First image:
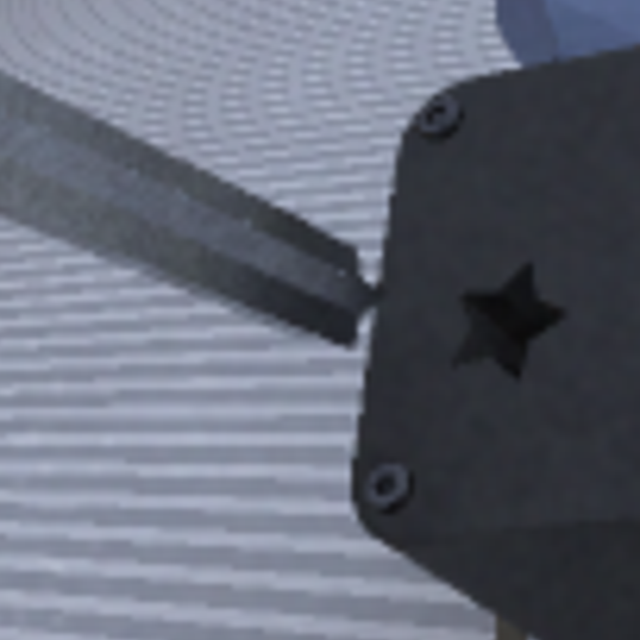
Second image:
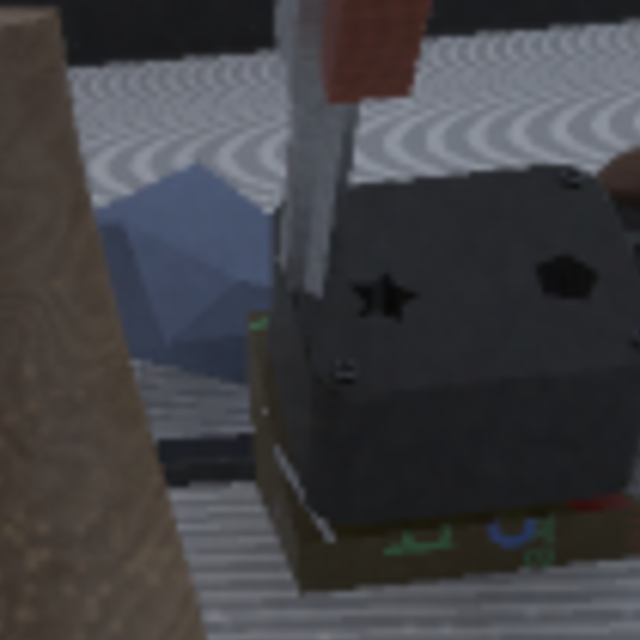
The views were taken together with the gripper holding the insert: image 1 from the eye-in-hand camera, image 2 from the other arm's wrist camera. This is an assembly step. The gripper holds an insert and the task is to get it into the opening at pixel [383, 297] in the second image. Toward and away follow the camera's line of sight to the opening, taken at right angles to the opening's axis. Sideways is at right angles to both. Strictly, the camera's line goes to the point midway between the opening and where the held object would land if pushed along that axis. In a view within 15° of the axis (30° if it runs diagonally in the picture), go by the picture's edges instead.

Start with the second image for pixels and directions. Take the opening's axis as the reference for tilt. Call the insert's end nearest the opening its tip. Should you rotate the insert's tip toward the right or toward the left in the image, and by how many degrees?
Toward the right, 2°
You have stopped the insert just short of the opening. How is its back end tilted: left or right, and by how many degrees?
Right, 2°
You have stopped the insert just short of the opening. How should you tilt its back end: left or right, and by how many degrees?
Left, 2°
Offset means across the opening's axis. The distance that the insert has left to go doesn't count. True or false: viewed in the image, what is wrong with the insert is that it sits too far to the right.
False
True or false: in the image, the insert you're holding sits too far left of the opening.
True
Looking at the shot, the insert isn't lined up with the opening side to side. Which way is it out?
Left
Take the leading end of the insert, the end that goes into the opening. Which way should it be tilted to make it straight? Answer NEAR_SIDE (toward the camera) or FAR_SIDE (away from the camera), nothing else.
NEAR_SIDE
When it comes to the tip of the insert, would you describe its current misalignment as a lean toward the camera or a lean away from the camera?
Away
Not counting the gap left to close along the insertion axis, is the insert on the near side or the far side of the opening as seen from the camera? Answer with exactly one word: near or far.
near
